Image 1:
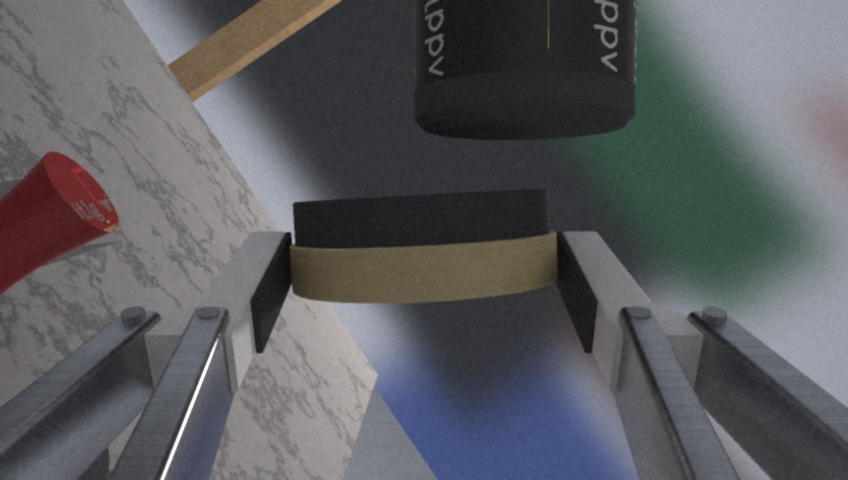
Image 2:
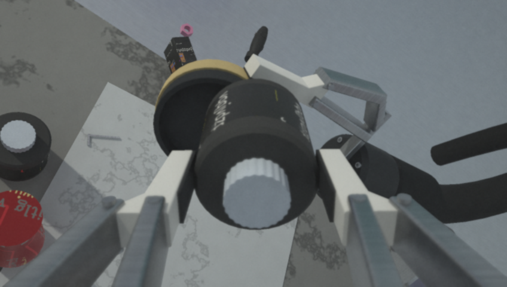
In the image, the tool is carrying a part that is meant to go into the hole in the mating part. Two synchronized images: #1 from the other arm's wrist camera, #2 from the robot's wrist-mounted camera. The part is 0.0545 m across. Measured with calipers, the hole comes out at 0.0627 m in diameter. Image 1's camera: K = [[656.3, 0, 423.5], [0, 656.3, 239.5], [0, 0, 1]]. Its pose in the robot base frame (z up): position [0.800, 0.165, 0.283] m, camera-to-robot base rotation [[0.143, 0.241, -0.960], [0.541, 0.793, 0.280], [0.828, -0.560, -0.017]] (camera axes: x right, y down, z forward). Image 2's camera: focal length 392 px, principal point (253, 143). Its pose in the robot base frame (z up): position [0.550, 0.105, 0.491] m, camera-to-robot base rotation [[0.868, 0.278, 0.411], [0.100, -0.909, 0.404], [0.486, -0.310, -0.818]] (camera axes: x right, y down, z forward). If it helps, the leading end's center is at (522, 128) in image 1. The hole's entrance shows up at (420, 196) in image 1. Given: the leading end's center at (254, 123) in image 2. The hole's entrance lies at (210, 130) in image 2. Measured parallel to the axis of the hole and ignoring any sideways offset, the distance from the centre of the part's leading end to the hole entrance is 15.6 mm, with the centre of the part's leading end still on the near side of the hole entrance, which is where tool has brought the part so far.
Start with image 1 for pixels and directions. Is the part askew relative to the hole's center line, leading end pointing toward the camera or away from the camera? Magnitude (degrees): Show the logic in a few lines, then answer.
Leading end at (522, 128)
30 mm back along its center line: (522, 8)
If it were straight, that would be at (517, 7)
The difference has a component of 1.0 px away from the camera
At about 1.19 px/mm, that's 1.0 / 1.19 = 0.8 mm
Its rear end leans asin(0.8 / 30) = 2° that way, so its leading end points toward the camera
Answer: 2 degrees toward
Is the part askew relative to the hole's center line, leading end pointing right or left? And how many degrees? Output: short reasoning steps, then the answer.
Leading end at (522, 128)
30 mm back along its center line: (522, 8)
If it were straight, that would be at (517, 7)
The difference has a component of 5.9 px right
At about 4.02 px/mm, that's 5.9 / 4.02 = 1.5 mm
Its rear end leans asin(1.5 / 30) = 3° that way, so its leading end points left
Answer: 3 degrees left
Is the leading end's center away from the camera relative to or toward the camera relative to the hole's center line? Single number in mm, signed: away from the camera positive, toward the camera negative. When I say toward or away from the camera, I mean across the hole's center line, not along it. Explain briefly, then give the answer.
Image 1: leading end at (522, 128), hole at (420, 196)
Image 2: leading end at (254, 123), hole at (210, 130)
Let g be the gap along the axis, d the offset away from image 1's camera, and s the offset to the right in image 1
s ≈ 27.6 mm
In image 1 it looks 15.7 mm out along the axis: 1.0 g - 0.01 d = 15.7
In image 2 it looks 23.3 mm across the axis (right is positive): -0.88 d + 0.47 s = 23.3
Solving: g = 15.6 mm, d = -11.7 mm
Answer: -11.7
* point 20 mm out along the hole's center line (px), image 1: (416, 122)
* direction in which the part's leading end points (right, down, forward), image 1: [0.00, 1.00, 0.03]
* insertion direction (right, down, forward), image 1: [0.05, 1.00, 0.06]
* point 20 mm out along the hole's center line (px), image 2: (207, 148)
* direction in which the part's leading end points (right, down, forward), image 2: [-0.01, -0.50, 0.87]
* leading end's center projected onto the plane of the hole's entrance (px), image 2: (254, 110)
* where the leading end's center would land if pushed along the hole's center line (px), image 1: (524, 190)
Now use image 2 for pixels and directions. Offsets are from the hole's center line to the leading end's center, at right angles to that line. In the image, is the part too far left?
No
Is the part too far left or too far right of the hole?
right
